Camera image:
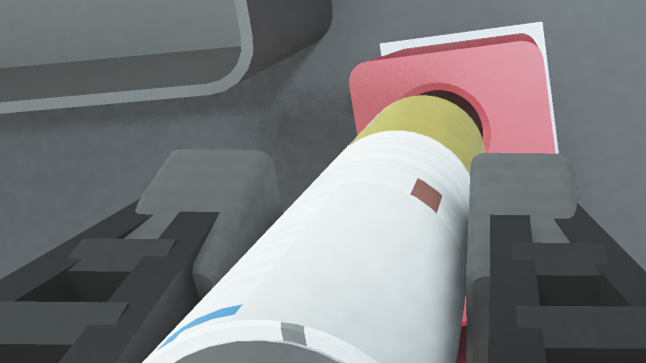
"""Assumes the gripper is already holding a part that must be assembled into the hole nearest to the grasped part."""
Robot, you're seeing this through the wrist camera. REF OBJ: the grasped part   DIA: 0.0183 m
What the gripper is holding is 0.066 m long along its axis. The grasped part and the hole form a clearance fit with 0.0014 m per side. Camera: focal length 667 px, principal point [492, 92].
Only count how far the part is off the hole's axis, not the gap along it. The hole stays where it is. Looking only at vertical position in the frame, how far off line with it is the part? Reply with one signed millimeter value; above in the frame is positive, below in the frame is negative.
+8 mm

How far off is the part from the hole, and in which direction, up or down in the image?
8 mm up

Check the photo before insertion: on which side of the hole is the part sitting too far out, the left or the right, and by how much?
The right, 5 mm

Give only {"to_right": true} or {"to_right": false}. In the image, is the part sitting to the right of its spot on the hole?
{"to_right": true}

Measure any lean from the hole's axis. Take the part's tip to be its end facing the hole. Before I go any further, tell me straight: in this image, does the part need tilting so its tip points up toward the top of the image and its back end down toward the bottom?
No

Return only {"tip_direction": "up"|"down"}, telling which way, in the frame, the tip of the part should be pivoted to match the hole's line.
{"tip_direction": "down"}
